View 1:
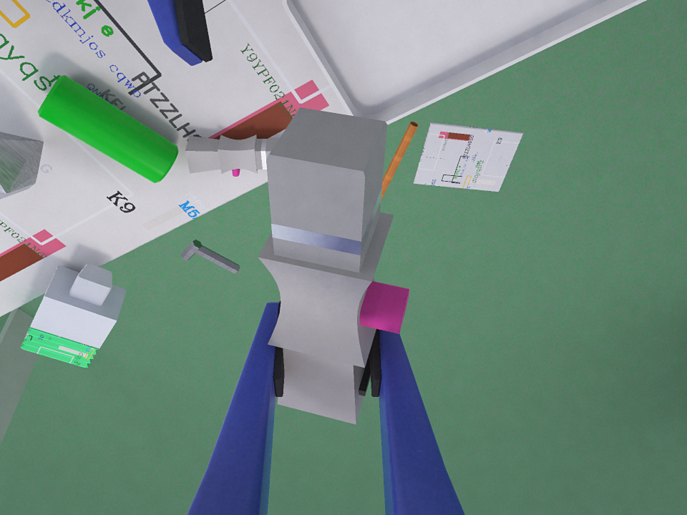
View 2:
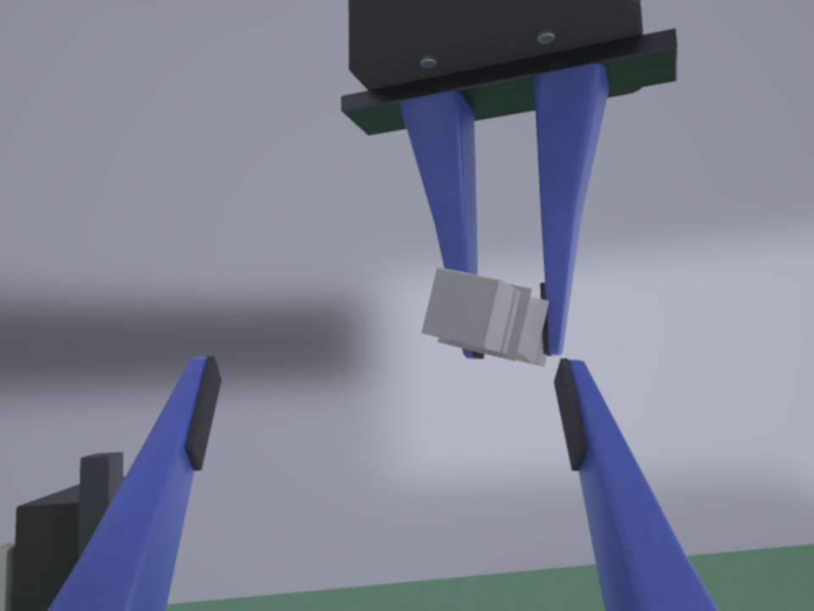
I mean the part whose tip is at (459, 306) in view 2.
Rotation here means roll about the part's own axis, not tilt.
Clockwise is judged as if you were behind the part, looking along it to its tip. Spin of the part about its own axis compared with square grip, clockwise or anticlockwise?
Anticlockwise
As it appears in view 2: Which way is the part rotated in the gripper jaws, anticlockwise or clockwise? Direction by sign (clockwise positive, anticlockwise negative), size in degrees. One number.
16
